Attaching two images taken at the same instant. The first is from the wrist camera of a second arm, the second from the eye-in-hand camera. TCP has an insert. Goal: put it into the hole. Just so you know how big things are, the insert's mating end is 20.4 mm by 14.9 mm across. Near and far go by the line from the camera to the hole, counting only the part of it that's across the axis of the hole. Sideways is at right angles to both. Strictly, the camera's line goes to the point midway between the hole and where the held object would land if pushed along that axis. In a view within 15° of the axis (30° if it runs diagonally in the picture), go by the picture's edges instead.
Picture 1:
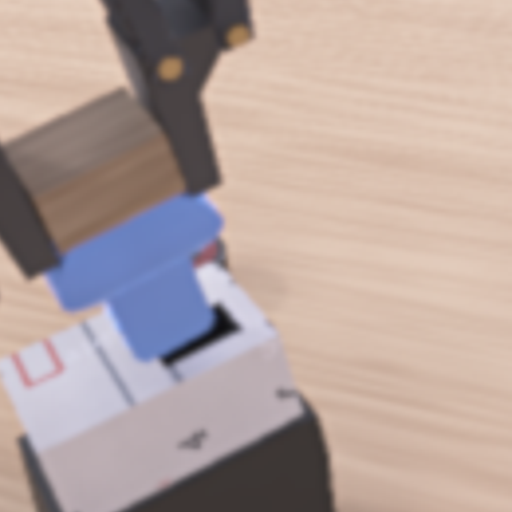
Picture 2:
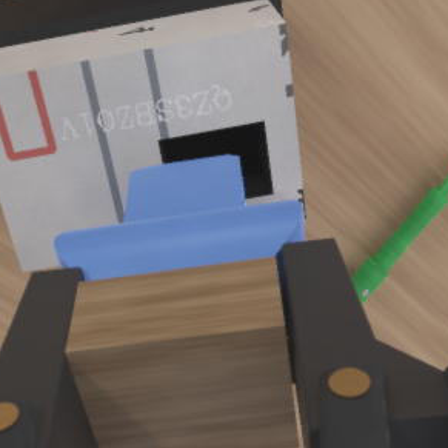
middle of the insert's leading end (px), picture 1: (168, 331)
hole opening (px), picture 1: (193, 333)
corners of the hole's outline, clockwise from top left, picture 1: (142, 337), (220, 300), (244, 330), (164, 369)
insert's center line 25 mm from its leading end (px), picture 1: (134, 257)
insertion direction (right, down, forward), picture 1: [0.17, 0.83, 0.53]
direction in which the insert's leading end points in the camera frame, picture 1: [0.18, 0.74, 0.64]
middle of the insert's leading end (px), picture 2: (191, 187)
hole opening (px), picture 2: (217, 167)
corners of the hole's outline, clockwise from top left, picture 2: (157, 140), (264, 120), (273, 194), (172, 212)
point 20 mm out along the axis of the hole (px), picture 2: (226, 208)
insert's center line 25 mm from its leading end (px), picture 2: (190, 260)
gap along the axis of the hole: 4.6 mm
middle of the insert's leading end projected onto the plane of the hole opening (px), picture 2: (189, 179)
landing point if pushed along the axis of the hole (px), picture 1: (173, 346)

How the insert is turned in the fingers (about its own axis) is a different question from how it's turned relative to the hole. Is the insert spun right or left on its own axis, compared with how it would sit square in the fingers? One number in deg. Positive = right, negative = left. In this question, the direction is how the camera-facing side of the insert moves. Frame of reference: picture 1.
1.4

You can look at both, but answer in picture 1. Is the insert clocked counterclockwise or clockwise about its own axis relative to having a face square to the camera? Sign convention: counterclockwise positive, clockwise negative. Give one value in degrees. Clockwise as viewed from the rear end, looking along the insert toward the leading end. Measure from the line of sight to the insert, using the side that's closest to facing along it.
6.3

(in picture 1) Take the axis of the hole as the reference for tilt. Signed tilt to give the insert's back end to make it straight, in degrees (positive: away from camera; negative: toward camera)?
+7.7°

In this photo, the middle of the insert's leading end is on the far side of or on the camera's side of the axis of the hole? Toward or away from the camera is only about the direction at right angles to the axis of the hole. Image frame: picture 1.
camera's side

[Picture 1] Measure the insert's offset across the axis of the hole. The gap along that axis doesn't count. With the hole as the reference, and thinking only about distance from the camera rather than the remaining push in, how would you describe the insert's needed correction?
Further from the camera

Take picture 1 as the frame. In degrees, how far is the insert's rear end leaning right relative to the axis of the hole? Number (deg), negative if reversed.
-3.4

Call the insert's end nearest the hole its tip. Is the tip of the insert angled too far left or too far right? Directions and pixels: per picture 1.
Too far right
